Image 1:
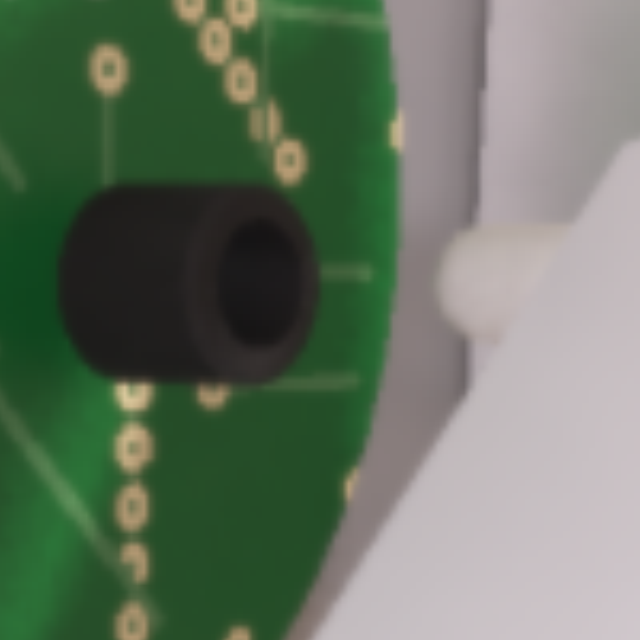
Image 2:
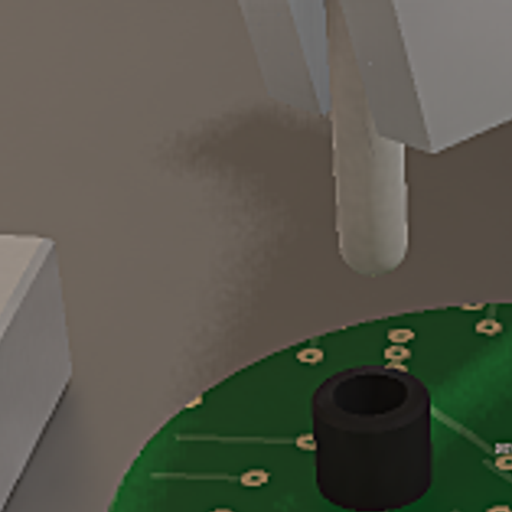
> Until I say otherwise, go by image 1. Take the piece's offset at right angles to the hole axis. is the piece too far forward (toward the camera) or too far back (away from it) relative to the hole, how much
too far forward, 1 mm
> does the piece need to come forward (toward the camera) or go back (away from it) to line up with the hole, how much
back, 1 mm
